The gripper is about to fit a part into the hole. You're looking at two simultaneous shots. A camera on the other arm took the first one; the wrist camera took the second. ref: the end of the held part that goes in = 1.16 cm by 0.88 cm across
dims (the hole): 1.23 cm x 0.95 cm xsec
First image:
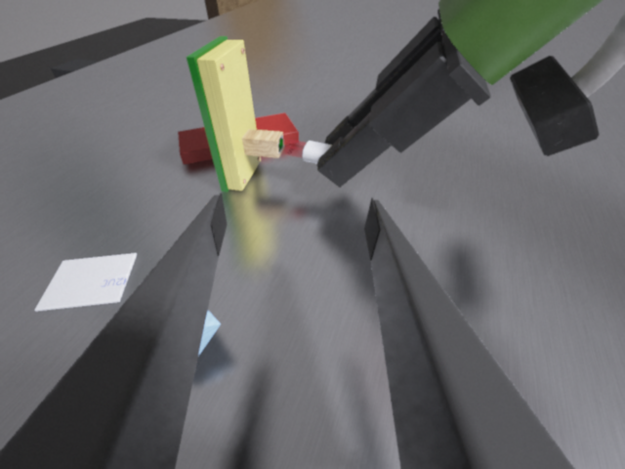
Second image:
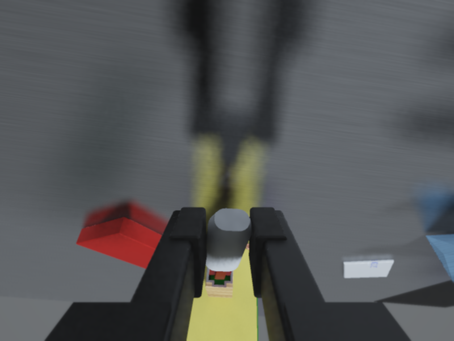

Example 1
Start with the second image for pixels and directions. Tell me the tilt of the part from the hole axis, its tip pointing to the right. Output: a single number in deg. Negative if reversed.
-6
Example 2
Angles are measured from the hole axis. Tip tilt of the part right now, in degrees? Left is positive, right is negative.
+6°
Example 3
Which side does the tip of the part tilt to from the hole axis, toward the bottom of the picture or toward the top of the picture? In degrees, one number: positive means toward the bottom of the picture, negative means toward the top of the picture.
3
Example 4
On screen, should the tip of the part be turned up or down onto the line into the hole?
up
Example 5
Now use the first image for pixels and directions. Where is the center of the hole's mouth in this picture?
(280, 145)
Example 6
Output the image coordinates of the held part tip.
(287, 146)
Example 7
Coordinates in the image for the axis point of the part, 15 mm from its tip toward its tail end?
(305, 150)
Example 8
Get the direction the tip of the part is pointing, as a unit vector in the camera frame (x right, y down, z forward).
[-0.94, -0.25, 0.23]
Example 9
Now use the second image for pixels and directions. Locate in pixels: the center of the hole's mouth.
(219, 273)
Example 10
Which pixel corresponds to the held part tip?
(219, 268)
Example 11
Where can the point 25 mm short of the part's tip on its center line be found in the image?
(224, 251)
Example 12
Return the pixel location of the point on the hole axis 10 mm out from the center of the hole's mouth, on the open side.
(219, 268)
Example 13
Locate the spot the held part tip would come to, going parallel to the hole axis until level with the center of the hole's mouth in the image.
(219, 271)
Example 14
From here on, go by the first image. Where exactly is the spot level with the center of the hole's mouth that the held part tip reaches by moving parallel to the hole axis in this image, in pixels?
(281, 146)
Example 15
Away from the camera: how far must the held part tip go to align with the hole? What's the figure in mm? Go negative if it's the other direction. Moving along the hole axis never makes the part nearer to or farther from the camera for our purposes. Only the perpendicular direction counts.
-0.7
